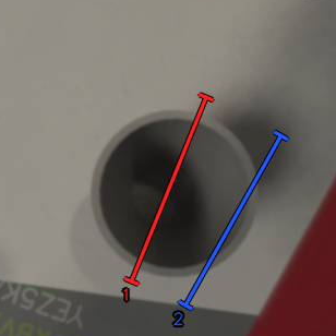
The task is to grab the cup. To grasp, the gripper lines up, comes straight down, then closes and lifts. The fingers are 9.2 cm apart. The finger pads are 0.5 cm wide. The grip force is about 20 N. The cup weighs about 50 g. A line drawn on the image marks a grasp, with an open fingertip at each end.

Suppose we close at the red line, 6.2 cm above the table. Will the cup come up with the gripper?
Yes
